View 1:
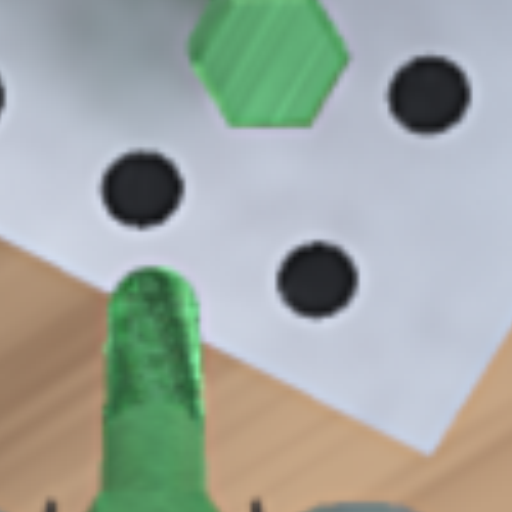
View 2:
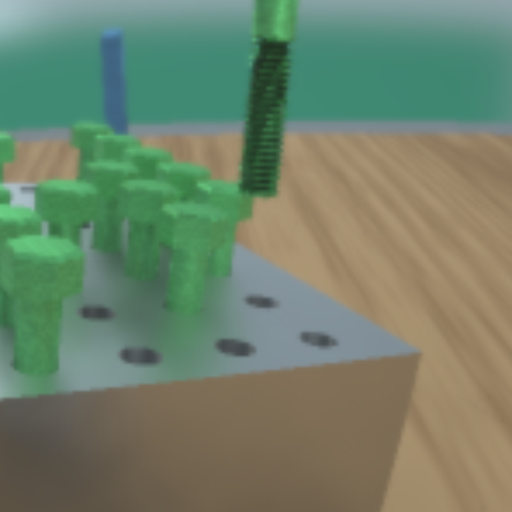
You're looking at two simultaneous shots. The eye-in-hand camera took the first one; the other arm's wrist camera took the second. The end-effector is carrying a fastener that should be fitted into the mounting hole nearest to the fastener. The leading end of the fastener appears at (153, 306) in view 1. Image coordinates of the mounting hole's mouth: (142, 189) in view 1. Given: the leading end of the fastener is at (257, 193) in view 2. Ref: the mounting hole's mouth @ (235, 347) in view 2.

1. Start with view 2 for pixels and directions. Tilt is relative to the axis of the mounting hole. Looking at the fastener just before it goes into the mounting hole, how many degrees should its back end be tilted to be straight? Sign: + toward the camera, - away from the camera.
-2°
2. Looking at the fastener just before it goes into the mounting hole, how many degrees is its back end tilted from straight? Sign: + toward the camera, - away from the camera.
+2°
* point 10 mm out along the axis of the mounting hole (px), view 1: (145, 224)
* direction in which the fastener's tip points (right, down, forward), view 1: [0.00, -0.23, 0.97]
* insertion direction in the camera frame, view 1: [-0.04, -0.23, 0.97]
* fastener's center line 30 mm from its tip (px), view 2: (274, 28)
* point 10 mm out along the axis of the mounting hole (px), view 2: (242, 298)
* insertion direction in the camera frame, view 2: [-0.09, 0.93, 0.35]
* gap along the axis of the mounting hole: 30.5 mm
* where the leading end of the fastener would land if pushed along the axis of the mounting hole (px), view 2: (235, 347)
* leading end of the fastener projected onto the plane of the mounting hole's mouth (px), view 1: (142, 189)
